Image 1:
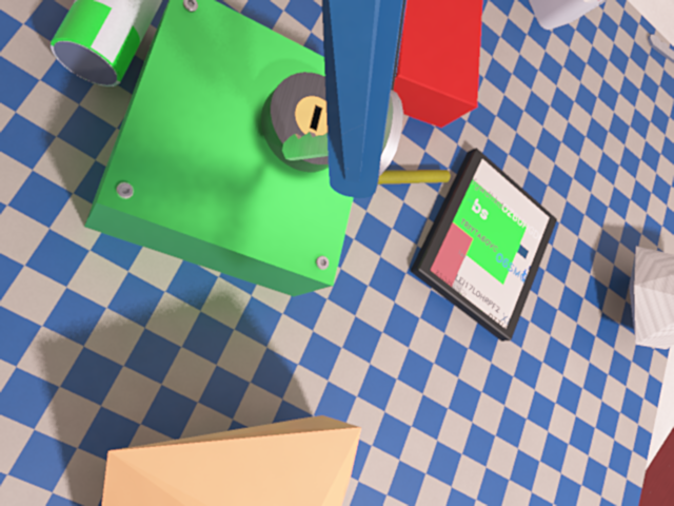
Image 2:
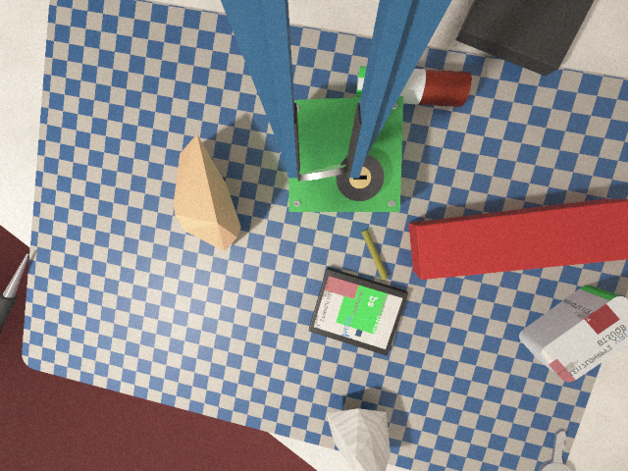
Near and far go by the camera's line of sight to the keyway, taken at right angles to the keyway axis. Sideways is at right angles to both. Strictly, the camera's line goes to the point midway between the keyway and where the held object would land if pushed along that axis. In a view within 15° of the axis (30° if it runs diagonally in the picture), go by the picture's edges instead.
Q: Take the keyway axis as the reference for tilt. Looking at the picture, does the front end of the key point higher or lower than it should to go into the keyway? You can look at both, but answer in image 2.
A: higher

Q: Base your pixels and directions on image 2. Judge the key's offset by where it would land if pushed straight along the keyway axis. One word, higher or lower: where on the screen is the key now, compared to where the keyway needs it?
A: higher

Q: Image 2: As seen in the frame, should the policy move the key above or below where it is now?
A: Below

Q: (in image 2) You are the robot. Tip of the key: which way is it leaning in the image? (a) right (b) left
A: a

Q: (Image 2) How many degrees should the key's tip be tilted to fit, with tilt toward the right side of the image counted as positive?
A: -10°

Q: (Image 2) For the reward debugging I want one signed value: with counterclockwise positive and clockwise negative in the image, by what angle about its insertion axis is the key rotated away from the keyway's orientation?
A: 9°

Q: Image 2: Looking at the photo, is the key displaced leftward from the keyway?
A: Yes

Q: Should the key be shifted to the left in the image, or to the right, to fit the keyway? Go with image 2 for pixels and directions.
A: It should be shifted to the right.

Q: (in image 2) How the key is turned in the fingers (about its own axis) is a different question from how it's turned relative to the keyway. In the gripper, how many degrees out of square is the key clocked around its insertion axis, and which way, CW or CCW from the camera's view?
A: 11° CCW

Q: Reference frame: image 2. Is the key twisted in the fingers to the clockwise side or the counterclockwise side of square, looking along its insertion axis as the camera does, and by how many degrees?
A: the counterclockwise side, 11 degrees

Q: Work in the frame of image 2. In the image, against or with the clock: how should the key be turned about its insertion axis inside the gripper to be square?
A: with the clock
